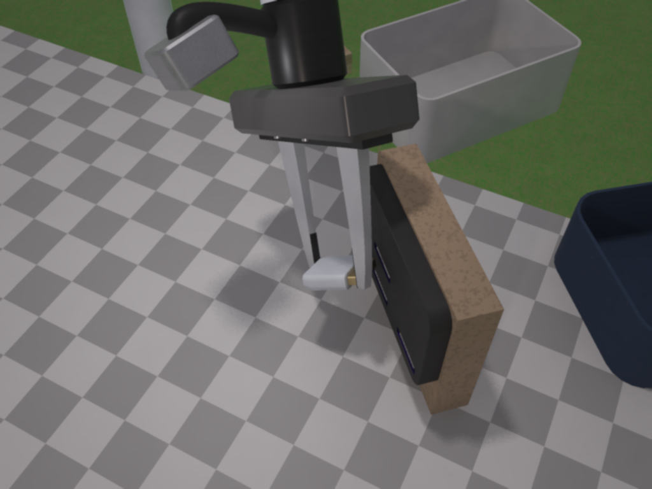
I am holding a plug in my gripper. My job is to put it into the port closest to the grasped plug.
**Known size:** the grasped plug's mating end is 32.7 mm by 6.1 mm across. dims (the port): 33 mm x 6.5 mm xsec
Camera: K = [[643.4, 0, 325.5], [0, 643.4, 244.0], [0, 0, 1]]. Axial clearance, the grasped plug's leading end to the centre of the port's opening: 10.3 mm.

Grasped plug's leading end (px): [368, 271]
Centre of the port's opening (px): [381, 262]
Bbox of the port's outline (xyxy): [373, 240, 390, 285]
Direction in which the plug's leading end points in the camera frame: [0.91, -0.04, -0.41]
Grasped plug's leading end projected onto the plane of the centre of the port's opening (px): [383, 268]

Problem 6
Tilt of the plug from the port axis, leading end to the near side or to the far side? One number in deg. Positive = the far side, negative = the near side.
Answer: -33

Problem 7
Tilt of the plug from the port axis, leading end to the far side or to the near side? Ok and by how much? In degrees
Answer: Near side, 33°

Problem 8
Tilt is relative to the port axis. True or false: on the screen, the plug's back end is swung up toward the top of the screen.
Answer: True

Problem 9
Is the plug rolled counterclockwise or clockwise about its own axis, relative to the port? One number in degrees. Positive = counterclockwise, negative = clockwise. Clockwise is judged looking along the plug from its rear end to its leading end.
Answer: +34

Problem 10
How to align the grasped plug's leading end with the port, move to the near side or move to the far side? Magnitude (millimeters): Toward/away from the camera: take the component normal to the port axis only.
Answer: Hard to tell from this view: somewhere between 5.0 mm to the near side and 6.0 mm to the far side. I'd look again from closer, or from another side.
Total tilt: 35°
